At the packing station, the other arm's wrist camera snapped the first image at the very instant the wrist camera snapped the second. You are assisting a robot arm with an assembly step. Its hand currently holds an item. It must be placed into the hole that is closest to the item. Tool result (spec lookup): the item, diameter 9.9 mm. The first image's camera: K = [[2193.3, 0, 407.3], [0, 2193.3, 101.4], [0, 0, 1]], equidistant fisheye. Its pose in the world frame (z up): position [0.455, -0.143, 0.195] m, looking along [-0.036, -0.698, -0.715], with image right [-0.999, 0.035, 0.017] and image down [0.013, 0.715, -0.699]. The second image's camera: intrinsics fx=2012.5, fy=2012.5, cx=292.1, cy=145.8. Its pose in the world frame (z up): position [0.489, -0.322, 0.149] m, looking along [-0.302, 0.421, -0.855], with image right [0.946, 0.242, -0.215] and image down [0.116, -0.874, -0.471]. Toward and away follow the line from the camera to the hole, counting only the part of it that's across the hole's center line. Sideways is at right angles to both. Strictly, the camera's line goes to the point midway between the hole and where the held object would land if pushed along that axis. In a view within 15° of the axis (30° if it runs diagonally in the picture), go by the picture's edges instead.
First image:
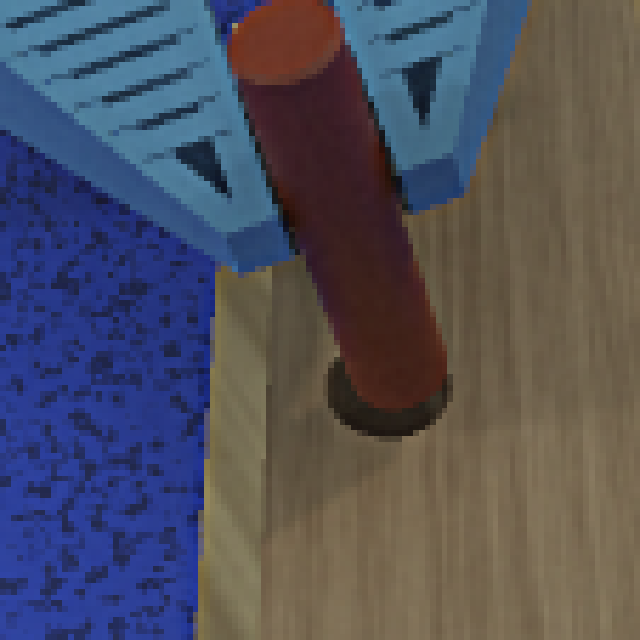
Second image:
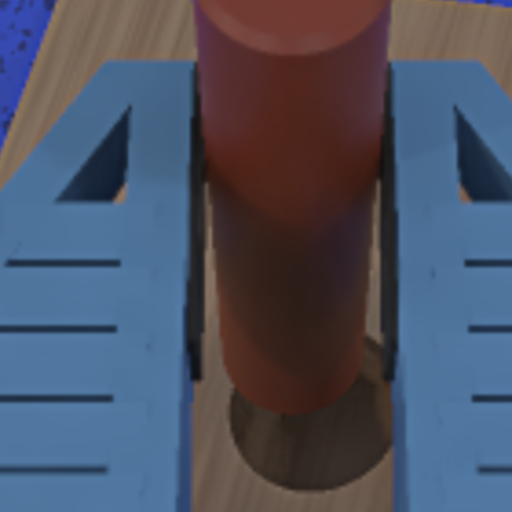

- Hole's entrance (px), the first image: x=388, y=387
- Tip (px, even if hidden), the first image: x=400, y=371
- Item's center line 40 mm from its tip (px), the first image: x=308, y=109
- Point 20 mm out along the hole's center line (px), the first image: x=390, y=260
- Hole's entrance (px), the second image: x=316, y=405
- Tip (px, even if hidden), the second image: x=292, y=350
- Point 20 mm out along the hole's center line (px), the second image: x=251, y=291
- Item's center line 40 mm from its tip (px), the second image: x=292, y=59
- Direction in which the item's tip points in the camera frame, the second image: [0.00, 0.47, 0.88]
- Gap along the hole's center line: 5.1 mm
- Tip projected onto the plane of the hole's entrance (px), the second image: x=307, y=378
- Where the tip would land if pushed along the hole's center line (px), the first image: x=400, y=402
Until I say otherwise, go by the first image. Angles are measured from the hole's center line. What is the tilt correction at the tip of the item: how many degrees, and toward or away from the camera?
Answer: 3° toward the camera
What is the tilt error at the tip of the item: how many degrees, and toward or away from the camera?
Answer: 3° away from the camera
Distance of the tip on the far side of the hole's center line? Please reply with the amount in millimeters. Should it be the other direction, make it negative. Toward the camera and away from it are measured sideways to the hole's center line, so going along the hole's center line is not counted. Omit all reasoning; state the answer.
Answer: -1.9
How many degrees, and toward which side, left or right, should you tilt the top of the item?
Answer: 12 degrees, right
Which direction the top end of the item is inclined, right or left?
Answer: It is inclined to the left.
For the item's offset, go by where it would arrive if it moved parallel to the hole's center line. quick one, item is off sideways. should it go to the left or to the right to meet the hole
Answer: to the left
